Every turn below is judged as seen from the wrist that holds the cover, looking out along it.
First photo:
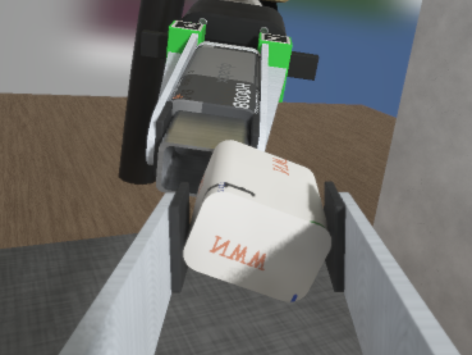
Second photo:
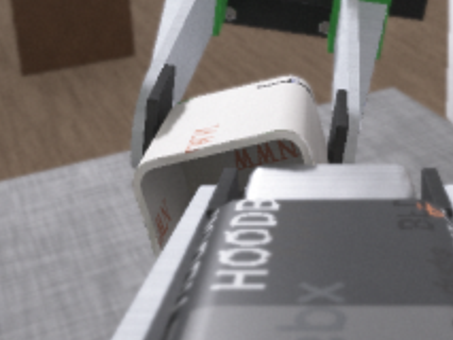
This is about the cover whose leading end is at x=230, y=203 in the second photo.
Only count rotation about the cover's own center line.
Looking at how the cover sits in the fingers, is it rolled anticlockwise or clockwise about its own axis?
clockwise
